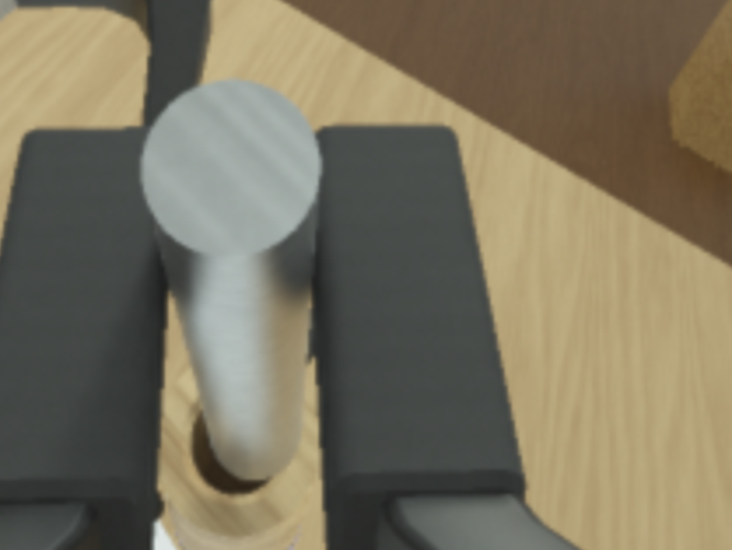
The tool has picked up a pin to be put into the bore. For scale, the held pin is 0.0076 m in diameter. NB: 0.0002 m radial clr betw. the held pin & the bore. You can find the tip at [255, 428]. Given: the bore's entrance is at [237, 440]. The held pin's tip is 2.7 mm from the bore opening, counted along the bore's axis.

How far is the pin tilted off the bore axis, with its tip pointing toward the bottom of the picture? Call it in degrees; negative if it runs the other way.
-1
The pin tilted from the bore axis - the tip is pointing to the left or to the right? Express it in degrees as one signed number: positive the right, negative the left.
1
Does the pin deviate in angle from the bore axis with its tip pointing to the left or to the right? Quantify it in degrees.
Right, 1°
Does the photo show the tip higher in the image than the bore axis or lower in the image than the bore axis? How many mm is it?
0 mm
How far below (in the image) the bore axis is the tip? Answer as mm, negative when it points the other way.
0
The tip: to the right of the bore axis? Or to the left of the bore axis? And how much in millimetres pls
Right, 2 mm
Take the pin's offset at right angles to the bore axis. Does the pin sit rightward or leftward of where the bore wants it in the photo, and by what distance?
Rightward, 2 mm
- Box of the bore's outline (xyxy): [189, 388, 284, 494]
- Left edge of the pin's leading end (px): [209, 428]
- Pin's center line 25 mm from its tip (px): [249, 363]
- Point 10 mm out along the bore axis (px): [237, 416]
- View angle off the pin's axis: 9°
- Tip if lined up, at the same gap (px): [237, 434]
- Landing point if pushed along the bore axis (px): [255, 434]
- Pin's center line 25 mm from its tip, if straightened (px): [259, 357]
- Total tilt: 2°
